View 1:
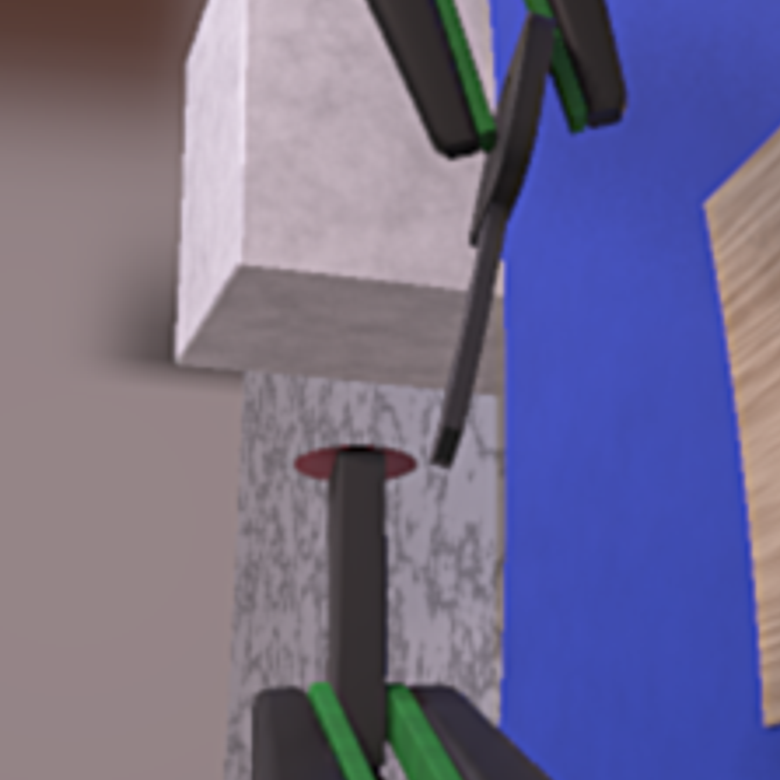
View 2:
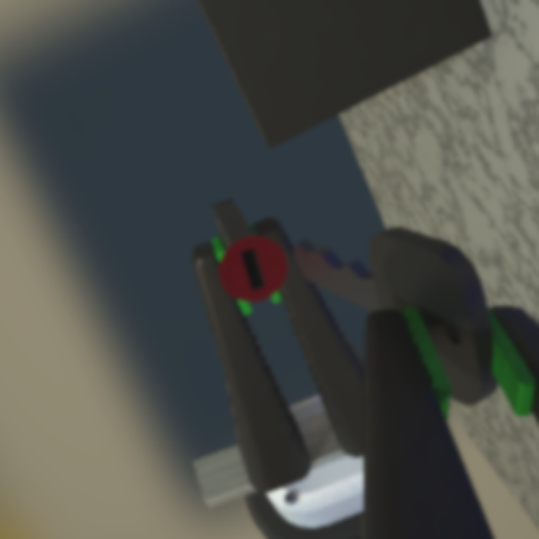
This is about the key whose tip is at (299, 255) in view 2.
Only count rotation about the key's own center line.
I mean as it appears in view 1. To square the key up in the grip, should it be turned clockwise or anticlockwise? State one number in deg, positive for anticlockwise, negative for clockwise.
+16
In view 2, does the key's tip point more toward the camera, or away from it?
away
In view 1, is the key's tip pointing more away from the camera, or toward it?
toward
